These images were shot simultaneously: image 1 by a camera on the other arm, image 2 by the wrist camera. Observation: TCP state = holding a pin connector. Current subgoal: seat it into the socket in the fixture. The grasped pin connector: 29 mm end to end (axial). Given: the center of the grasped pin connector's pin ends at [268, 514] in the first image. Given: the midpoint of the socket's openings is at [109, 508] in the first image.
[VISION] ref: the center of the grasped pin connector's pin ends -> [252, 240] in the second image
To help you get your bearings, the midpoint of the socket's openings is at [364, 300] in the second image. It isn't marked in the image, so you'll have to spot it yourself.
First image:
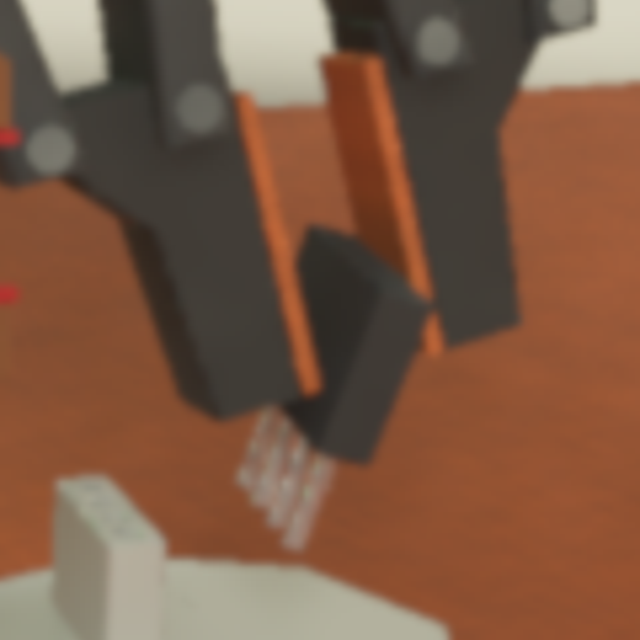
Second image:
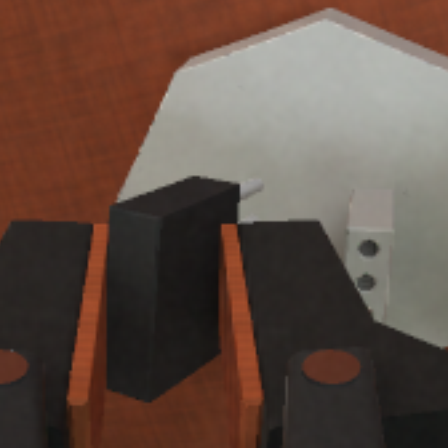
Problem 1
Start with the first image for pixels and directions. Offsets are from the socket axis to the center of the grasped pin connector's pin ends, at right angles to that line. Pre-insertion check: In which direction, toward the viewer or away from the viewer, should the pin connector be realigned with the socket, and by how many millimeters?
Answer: Away from the viewer, 3.3 mm

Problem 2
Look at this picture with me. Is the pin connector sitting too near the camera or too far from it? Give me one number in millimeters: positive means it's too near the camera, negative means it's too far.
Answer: +3.3 mm

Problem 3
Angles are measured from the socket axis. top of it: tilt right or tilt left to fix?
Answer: left

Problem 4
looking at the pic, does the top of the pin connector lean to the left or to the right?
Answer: right
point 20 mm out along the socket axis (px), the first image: [116, 326]
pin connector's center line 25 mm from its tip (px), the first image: [356, 297]
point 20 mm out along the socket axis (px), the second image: [354, 380]
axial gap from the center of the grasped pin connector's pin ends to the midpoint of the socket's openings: 1.3 mm
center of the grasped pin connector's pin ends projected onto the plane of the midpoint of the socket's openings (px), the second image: [254, 236]
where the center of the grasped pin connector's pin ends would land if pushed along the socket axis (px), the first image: [267, 526]
